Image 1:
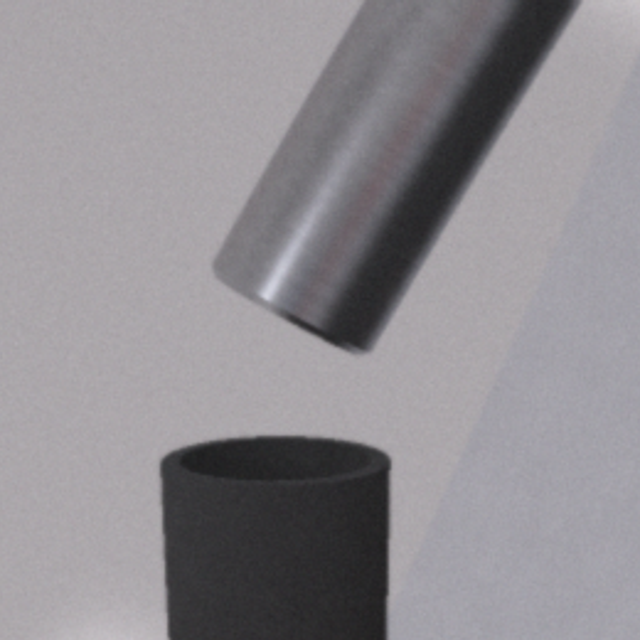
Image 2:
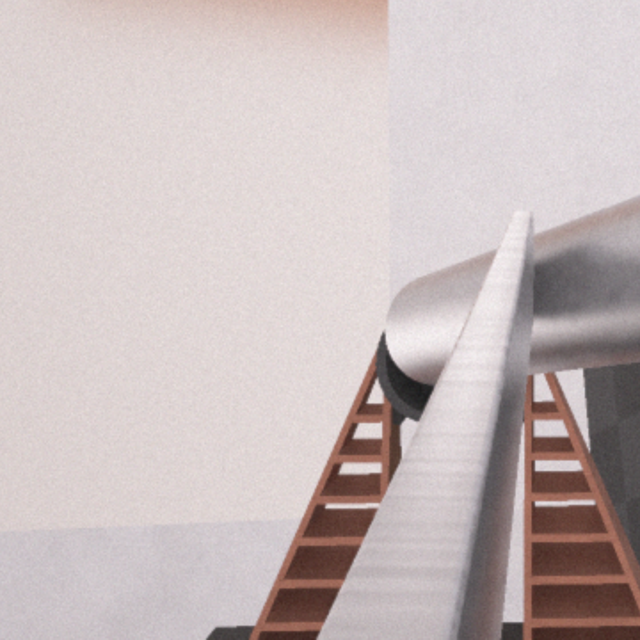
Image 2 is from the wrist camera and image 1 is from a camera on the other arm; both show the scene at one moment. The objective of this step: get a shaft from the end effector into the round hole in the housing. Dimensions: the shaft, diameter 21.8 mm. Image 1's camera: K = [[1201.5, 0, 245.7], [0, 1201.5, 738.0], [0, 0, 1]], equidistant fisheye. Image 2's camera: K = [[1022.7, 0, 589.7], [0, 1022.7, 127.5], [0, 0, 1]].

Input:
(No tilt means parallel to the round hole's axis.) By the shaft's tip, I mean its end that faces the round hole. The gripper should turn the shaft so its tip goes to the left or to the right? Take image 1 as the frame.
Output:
So the tip goes to the right.

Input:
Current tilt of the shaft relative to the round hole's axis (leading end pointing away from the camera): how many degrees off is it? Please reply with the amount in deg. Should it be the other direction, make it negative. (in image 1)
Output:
-1

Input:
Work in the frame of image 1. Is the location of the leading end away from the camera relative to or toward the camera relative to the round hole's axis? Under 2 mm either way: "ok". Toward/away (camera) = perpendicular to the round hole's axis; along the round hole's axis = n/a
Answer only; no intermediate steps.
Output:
Away
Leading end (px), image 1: [287, 315]
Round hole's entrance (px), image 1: [275, 458]
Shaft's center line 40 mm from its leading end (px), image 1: [454, 32]
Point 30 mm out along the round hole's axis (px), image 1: [271, 205]
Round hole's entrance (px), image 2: [439, 358]
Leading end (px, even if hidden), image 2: [436, 329]
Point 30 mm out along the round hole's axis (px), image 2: [414, 348]
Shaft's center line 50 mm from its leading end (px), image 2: [551, 301]
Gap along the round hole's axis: 17 mm
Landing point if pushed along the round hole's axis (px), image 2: [448, 336]
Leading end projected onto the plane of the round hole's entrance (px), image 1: [289, 449]
